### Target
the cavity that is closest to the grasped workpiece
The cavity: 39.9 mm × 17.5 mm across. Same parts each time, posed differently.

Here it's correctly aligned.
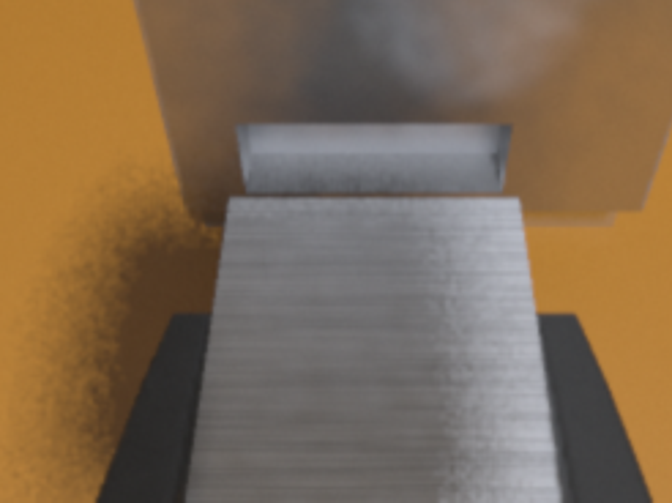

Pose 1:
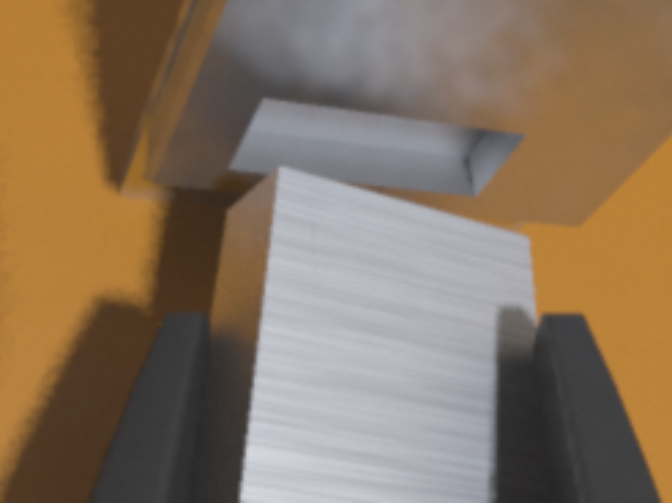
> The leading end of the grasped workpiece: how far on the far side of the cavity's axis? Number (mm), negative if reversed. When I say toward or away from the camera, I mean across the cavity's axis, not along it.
2
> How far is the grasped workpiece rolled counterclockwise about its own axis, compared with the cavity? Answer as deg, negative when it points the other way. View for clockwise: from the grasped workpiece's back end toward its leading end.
-9
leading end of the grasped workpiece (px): (379, 223)
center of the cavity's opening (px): (379, 151)

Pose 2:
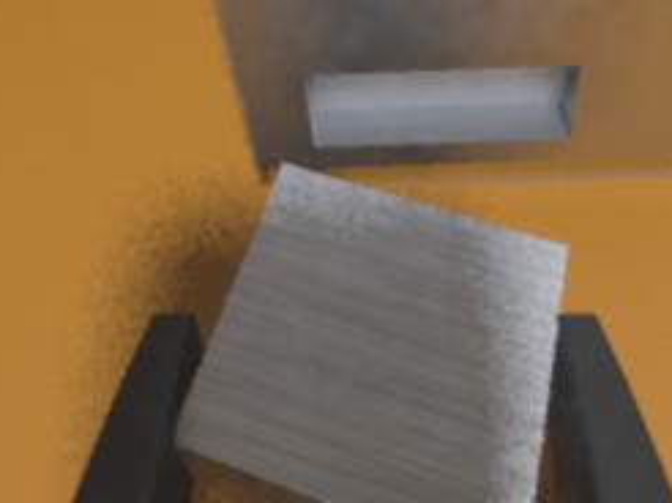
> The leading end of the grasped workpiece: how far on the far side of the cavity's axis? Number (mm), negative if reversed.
4
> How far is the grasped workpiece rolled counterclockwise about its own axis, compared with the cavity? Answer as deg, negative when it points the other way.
-3
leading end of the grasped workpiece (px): (418, 230)
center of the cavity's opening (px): (441, 108)

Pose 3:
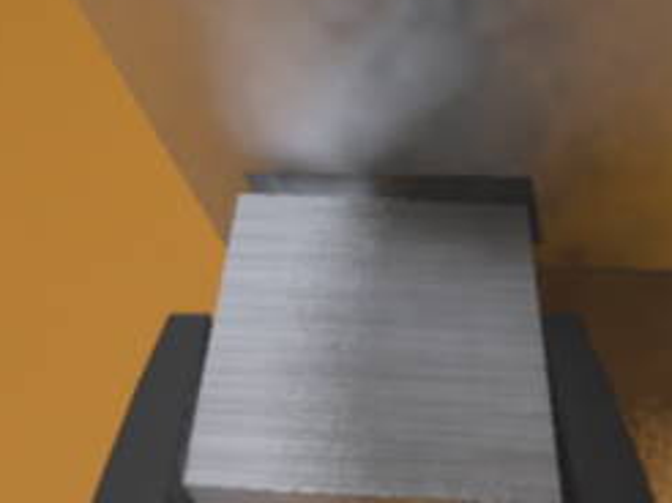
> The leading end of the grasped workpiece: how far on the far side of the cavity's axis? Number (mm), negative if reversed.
2
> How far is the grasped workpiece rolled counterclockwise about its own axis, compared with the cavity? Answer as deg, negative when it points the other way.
-12
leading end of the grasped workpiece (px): (381, 234)
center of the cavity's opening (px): (394, 209)
